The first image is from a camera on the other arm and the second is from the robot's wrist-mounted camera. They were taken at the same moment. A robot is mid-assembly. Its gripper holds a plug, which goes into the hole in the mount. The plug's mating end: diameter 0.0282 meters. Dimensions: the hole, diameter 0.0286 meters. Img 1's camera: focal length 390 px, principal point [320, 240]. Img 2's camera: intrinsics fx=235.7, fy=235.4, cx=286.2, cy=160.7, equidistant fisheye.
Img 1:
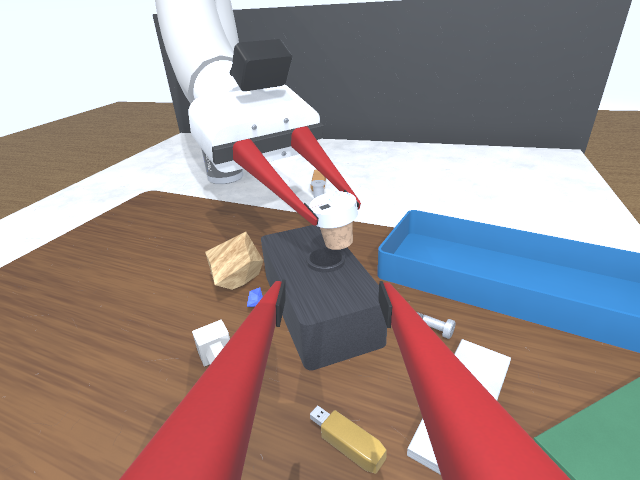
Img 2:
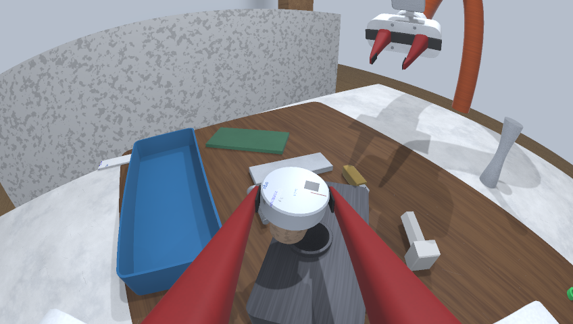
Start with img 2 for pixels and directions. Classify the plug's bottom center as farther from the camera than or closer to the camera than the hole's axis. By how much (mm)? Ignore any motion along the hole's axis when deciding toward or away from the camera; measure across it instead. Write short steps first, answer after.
Img 2: bottom at [287, 229], hole at [309, 234]
Img 1: bottom at [339, 241], hole at [325, 256]
Let g be the gap along the axis, d the offset away from img 2's camera, and s the offset to the right in img 2
s ≈ -15.4 mm
In img 2 it looks 2.3 mm out along the axis: 0.62 g + 0.78 d + 0.06 s = 2.3
In img 1 it looks 12.6 mm out along the axis: 0.83 g - 0.48 d - 0.26 s = 12.6
Solving: g = 8.7 mm, d = -2.8 mm
So: Closer, 2.8 mm
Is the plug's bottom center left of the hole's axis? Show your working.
Bottom at [287, 229], hole at [309, 234]
Gap along the axis ≈ 8.6 mm
Pushed straight in, it lands at [287, 236]
Its miss has a component of 21.8 px left
Scale that way ≈ 1.42 px/mm
Offset = 21.8 / 1.42 = 15.4 mm
So: Yes
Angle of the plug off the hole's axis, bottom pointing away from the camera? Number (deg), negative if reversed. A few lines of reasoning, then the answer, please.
Bottom at [287, 229]
30 mm back along its center line: [293, 199]
If it were straight, that would be at [288, 196]
The difference has a component of 1.8 px closer to the camera
At about 1.15 px/mm, that's 1.8 / 1.15 = 1.6 mm
Its back end leans asin(1.6 / 30) = 3° that way, so its bottom points farther from the camera
So: 3
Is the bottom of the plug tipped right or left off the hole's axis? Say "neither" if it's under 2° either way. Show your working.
Bottom at [287, 229]
30 mm back along its center line: [293, 199]
If it were straight, that would be at [288, 196]
The difference has a component of 5.7 px right
At about 1.7 px/mm, that's 5.7 / 1.7 = 3.4 mm
Its back end leans asin(3.4 / 30) = 7° that way, so its bottom points left
So: Left
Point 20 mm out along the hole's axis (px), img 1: [324, 236]
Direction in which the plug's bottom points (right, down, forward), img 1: [0.17, 0.84, 0.51]
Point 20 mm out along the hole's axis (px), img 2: [311, 216]
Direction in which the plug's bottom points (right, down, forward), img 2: [-0.11, 0.79, 0.61]
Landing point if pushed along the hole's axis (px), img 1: [339, 250]
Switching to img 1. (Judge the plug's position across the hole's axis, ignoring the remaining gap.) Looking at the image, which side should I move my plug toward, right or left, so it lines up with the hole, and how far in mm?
Left, 12.0 mm
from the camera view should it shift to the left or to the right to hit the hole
to the left
